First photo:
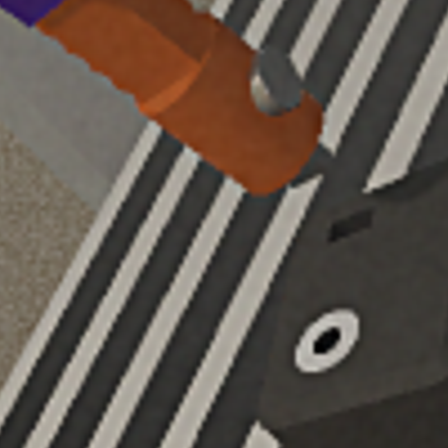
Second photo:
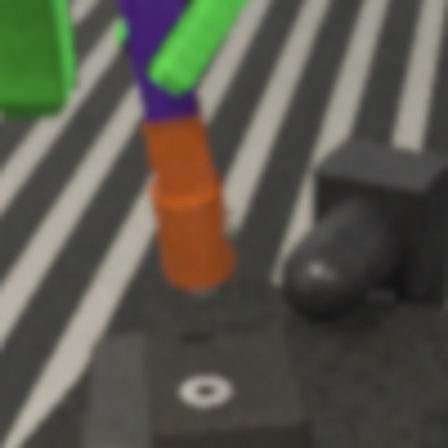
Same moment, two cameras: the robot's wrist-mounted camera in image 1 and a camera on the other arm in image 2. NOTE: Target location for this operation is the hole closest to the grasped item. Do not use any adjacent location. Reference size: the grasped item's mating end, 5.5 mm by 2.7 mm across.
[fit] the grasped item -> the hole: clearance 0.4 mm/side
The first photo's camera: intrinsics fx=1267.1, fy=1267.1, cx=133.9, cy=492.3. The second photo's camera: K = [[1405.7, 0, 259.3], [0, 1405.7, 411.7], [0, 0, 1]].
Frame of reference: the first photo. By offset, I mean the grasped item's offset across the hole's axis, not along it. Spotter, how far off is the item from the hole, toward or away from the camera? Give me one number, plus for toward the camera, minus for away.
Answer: +1.7 mm
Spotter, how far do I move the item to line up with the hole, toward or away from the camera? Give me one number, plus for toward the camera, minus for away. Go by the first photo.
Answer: -1.7 mm
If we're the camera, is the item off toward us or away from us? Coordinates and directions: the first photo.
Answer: toward us
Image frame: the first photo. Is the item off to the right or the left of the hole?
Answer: It's off to the right.
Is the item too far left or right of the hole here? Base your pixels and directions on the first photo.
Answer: right
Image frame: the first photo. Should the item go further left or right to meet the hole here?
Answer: left
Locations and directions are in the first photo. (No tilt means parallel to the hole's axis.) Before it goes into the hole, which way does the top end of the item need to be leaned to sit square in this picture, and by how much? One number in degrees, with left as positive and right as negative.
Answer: -9.4°
